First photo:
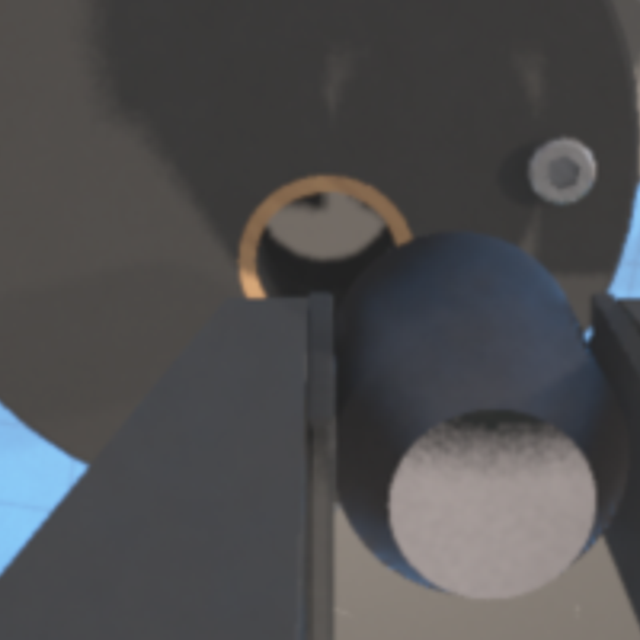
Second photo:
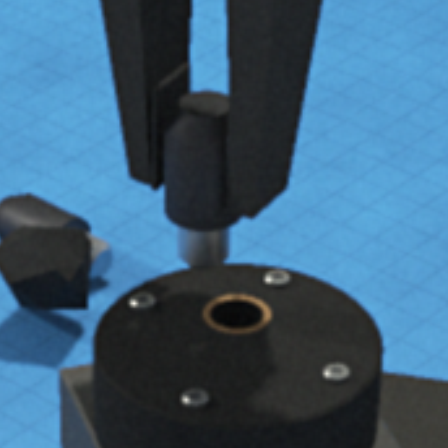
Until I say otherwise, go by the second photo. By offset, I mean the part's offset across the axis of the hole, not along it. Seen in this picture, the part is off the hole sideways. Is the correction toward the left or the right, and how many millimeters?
Toward the right, 8.6 mm
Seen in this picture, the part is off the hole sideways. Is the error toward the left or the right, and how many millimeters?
Toward the left, 8.6 mm
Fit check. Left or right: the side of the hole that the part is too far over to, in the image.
Left
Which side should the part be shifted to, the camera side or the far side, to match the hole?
The camera side, 4.9 mm.
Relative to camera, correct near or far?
Near
